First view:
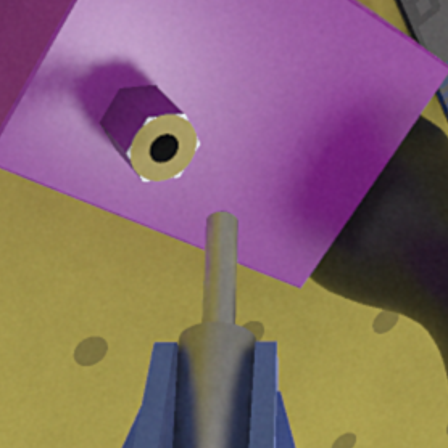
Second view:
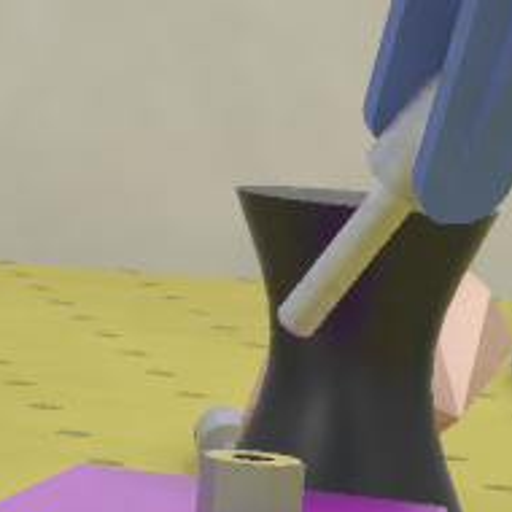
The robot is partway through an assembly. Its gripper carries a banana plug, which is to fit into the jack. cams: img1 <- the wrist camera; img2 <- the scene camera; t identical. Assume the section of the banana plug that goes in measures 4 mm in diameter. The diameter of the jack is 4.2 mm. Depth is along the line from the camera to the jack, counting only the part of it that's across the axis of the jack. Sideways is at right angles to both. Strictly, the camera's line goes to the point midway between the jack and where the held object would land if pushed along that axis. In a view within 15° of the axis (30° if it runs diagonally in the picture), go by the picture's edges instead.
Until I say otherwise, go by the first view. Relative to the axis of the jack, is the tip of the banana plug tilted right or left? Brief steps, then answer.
Tip at x=222, y=217
30 mm back along its center line: x=214, y=433
If it were straight, that would be at x=348, y=354
The difference has a component of 154.7 px left
At about 9.03 px/mm, that's 154.7 / 9.03 = 17.1 mm
Its back end leans asin(17.1 / 30) = 35° that way, so its tip points right
So: Right

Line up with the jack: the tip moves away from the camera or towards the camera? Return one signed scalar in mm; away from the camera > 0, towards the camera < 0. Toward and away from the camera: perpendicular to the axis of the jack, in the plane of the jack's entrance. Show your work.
The first view: tip at x=222, y=217, jack at x=164, y=148
The second view: tip at x=291, y=326, jack at x=253, y=458
Let g be the gap along the axis, d the offset away from the first view's camera, and s the offset to the right in the first view
s ≈ -0.5 mm
In the first view it looks 11.0 mm out along the axis: 0.61 g + 0.79 d = 11.0
In the second view it looks 13.0 mm out along the axis: 0.99 g + 0.12 d + 0.06 s = 13.0
Solving: g = 12.7 mm, d = 4.1 mm
So: -4.1

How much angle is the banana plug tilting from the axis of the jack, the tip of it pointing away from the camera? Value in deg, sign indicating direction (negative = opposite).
-2
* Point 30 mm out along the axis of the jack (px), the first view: x=277, y=270
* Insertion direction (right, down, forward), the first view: [-0.49, -0.59, 0.64]
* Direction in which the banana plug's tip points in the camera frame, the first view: [0.00, -0.88, 0.47]
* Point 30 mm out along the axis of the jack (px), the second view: x=283, y=145
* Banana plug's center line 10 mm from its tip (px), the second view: x=353, y=248
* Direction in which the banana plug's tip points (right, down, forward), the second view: [-0.57, 0.70, 0.43]
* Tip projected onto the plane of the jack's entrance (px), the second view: x=278, y=455
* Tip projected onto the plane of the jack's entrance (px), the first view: x=178, y=169

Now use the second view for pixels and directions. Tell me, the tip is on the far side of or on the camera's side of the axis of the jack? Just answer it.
Far side

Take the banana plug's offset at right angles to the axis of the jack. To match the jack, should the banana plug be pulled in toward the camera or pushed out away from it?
Pulled in
